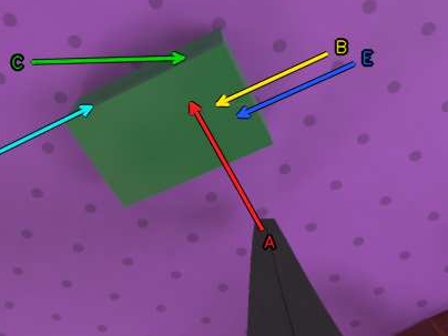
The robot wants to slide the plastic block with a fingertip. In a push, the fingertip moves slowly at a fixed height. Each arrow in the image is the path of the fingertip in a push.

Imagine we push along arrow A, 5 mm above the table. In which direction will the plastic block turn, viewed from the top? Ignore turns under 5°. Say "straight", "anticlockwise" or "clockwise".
anticlockwise
